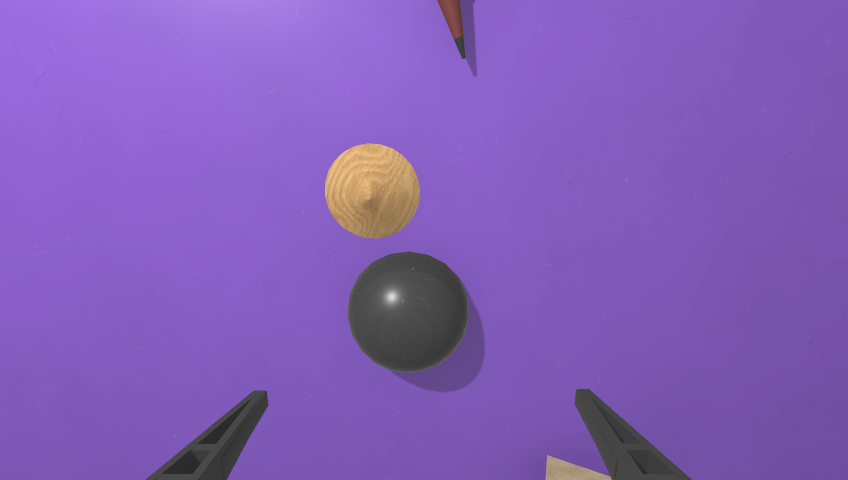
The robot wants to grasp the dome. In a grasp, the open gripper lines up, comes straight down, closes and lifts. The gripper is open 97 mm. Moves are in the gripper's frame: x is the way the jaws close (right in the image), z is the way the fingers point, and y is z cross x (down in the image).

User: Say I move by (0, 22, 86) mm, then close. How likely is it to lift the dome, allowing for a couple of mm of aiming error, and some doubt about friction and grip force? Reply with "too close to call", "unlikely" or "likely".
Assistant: unlikely

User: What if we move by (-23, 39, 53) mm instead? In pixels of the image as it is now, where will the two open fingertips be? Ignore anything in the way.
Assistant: (270, 400) and (479, 400)

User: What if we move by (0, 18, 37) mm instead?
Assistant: (307, 381) and (542, 380)

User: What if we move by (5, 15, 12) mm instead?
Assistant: (298, 413) and (573, 412)
